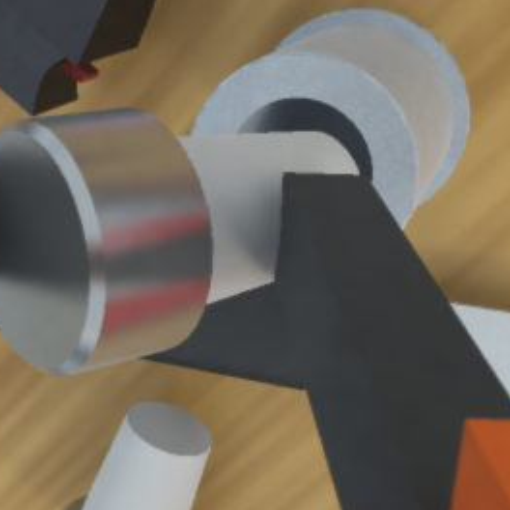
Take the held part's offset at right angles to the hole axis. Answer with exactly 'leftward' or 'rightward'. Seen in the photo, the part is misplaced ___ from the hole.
rightward
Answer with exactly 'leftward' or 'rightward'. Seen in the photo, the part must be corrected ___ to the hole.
leftward
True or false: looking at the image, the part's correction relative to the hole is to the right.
False
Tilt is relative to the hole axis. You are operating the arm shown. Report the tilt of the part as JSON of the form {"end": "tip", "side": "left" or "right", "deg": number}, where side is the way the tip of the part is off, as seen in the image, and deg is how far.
{"end": "tip", "side": "right", "deg": 33.7}
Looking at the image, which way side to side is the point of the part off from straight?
Right
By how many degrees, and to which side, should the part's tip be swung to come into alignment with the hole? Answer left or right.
33.7 degrees, left
